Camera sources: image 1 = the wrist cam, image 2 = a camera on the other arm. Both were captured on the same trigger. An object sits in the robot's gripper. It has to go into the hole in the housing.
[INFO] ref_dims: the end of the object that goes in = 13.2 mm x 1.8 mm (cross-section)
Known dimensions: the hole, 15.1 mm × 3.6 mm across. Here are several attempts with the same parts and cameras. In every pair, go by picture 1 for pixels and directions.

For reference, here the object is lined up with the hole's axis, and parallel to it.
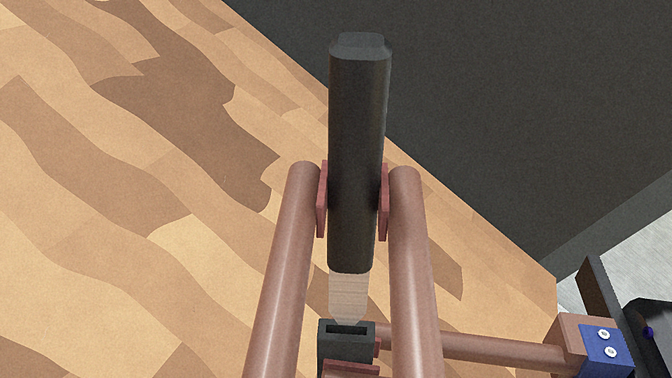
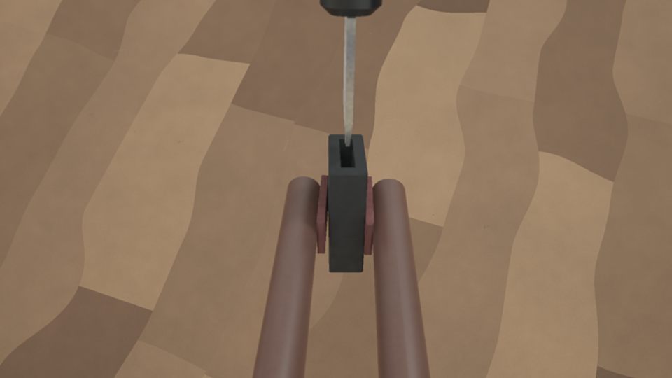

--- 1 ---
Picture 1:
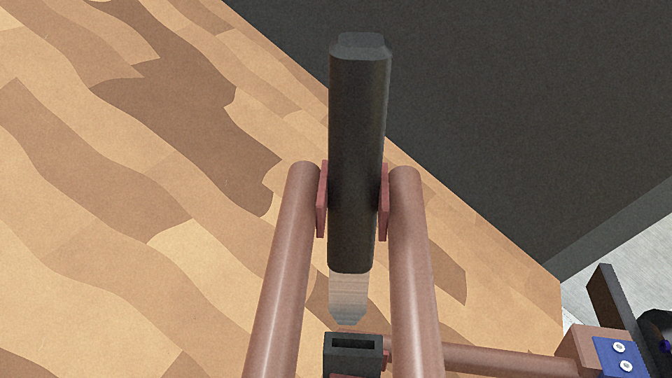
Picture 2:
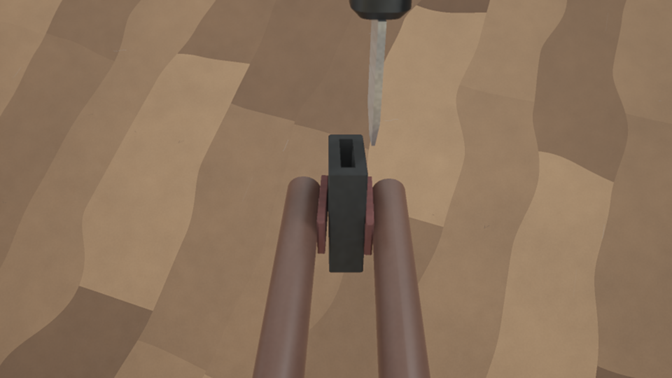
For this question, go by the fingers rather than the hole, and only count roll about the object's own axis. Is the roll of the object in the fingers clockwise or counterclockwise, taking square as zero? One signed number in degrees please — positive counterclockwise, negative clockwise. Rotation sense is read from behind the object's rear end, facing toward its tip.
1
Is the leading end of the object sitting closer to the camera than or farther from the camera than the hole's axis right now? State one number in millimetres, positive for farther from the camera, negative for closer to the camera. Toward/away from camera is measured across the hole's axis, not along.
6.6
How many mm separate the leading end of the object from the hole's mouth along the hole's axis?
2.0 mm
